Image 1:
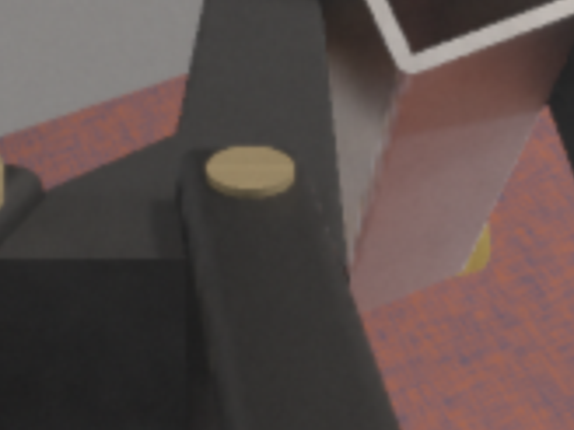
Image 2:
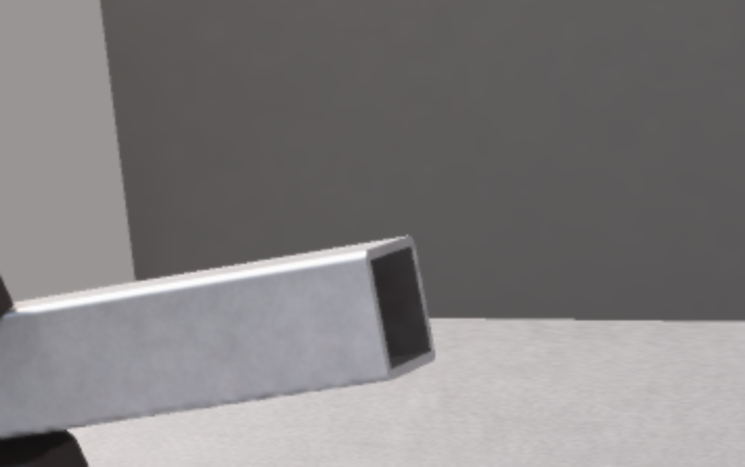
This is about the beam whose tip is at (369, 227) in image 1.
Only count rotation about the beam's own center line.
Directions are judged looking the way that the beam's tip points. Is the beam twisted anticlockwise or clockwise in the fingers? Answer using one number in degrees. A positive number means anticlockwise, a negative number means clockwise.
22
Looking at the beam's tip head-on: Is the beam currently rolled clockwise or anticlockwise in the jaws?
Clockwise
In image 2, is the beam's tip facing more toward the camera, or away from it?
Toward
